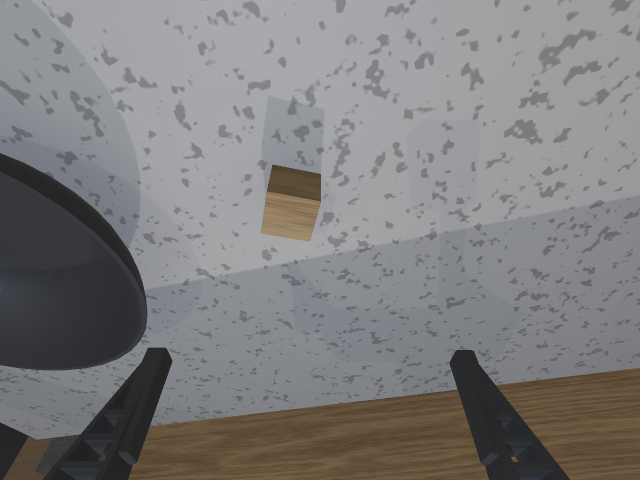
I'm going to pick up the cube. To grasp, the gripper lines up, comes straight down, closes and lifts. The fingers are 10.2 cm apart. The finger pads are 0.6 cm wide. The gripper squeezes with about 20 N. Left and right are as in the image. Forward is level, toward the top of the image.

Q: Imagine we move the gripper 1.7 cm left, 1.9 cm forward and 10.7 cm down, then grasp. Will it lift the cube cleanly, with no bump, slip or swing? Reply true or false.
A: false

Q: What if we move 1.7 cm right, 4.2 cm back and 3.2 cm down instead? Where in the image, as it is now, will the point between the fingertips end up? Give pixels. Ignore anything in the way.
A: (347, 342)

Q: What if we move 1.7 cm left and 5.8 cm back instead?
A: (278, 421)

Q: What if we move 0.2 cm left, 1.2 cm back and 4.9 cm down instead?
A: (309, 279)

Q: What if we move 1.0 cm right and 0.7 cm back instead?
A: (339, 365)

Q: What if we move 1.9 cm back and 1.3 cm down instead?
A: (313, 351)

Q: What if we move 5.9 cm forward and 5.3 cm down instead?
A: (311, 138)

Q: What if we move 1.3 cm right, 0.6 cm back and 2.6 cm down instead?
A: (343, 309)
